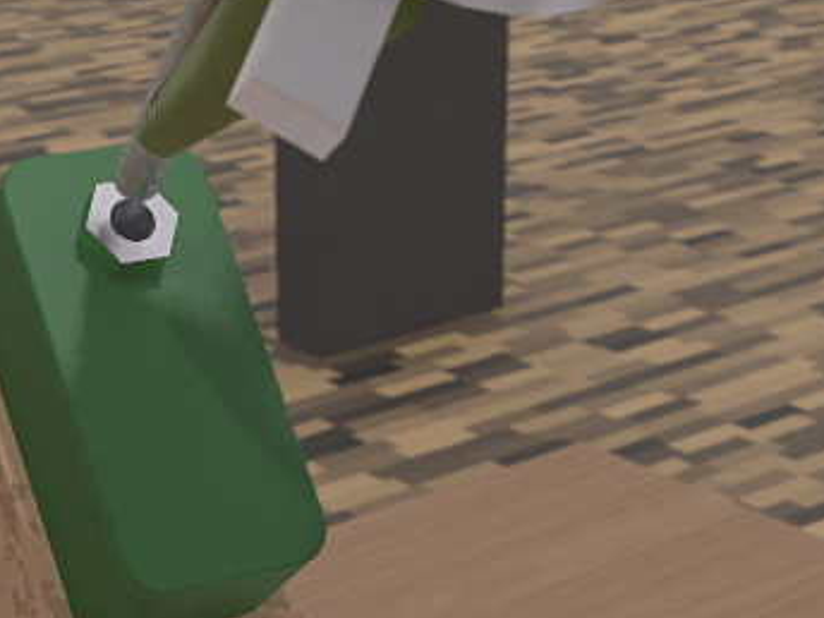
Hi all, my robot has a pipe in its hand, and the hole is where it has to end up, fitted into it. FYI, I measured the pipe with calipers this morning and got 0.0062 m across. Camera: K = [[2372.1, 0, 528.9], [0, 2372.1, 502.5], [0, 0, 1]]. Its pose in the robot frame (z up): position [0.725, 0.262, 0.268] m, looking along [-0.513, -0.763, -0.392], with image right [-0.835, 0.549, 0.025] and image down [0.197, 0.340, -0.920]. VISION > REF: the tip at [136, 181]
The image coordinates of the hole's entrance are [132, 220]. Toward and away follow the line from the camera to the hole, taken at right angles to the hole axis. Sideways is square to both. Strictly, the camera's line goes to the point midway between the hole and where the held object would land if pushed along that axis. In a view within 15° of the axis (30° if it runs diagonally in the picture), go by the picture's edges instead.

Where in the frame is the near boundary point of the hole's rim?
[121, 237]

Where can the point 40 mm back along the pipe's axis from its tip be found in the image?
[202, 29]

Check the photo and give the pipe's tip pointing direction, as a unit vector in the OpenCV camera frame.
[-0.34, 0.34, 0.87]

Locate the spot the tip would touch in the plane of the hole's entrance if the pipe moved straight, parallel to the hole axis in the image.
[116, 212]

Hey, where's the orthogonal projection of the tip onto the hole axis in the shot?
[153, 190]

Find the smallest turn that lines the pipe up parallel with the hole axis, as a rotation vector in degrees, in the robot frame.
[-2, -3, 4]

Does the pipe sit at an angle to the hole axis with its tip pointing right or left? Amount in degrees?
Right, 5 deg

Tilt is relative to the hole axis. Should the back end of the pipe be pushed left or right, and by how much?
Right, 5°

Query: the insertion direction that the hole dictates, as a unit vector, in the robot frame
[0.00, -0.76, -0.65]

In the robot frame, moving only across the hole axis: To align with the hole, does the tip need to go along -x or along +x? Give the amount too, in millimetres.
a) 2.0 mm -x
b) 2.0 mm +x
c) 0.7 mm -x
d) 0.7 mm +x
a

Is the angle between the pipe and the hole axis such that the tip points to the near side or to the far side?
Far side

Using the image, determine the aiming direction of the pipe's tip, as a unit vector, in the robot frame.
[-0.09, -0.74, -0.67]
